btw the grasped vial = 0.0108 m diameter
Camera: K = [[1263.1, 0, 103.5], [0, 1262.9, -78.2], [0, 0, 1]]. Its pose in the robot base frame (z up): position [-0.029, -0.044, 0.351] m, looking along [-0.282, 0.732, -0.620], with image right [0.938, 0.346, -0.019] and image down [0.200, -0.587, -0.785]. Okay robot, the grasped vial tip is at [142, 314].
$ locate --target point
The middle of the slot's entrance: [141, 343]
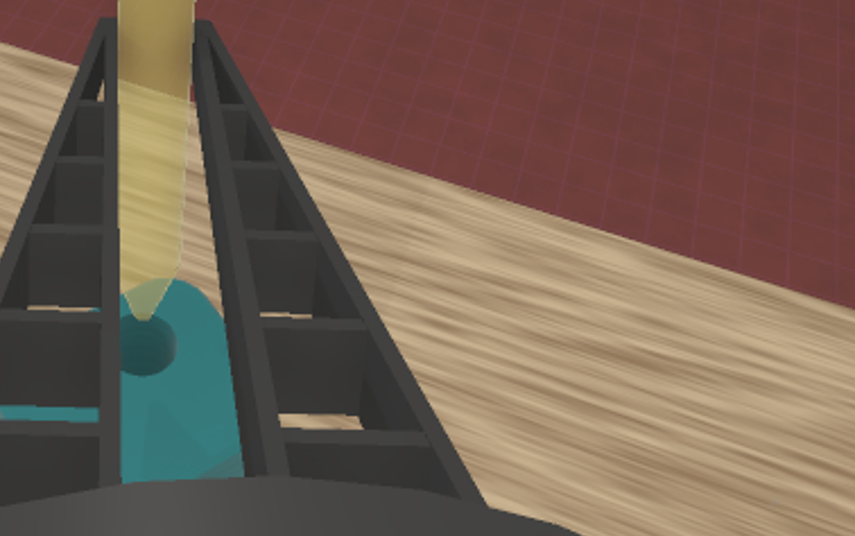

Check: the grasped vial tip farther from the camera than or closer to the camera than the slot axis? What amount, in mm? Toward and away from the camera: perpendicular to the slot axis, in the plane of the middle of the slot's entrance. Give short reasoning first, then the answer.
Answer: Tip at [142, 314], slot at [141, 343]
Gap along the axis ≈ 7.6 mm
Pushed straight in, it lands at [141, 344]
Its miss has a component of 0.4 px closer to the camera
Scale that way ≈ 5.54 px/mm
Offset = 0.4 / 5.54 = 0.1 mm
Answer: 0.1 mm closer
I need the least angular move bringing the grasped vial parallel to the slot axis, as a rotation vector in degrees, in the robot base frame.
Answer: [19, 6, -1]
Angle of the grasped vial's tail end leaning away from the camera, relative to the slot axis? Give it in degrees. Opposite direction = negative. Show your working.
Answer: If it were straight, the grasped vial would be seen about 35° from end-on
It's seen about 55° from end-on
Its tail end leans 55 - 35 = 20° farther from the camera, so its tip points closer to the camera
Answer: 20
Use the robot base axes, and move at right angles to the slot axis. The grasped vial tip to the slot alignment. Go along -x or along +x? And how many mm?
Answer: 0.0 mm
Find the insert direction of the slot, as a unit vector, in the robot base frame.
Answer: [-0.02, -0.02, -1.00]
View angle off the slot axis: 34°
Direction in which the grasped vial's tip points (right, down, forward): [-0.03, 0.95, 0.31]
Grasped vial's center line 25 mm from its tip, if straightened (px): [147, 208]
